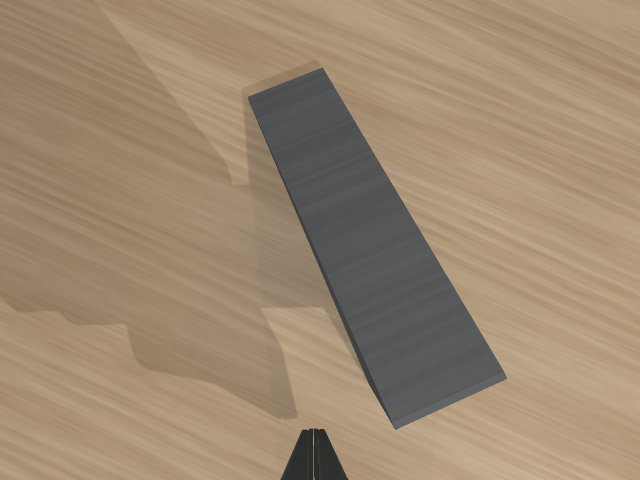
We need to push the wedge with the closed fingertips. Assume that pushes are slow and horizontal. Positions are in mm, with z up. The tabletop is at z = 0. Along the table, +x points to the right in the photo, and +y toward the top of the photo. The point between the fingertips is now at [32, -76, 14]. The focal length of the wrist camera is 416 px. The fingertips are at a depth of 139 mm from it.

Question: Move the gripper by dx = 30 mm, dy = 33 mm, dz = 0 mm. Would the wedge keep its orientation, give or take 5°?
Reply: No

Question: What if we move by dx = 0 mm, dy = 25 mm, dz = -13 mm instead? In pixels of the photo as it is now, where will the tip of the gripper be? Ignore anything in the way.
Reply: [313, 364]

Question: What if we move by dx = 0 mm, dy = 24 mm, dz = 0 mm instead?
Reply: [313, 374]

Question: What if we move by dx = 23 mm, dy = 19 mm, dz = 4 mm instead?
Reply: [384, 394]
